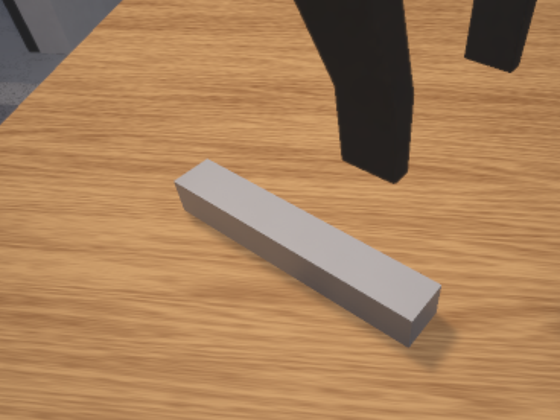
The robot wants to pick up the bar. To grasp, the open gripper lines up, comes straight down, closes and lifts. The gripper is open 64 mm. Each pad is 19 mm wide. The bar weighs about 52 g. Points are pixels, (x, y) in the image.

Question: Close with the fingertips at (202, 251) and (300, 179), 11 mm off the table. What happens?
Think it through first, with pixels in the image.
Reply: Way in: clear.
The fingers overlap it by 9 mm from their tips.
Width at the pads: 21 mm
Once gripped, the pads press on it head-on.
Weight: about 52 g
Center of mass: (296, 242), 28 mm horizontally from the middle of where it's gripped
The pads can hold that.
Answer: It's held firmly, and lifts cleanly.
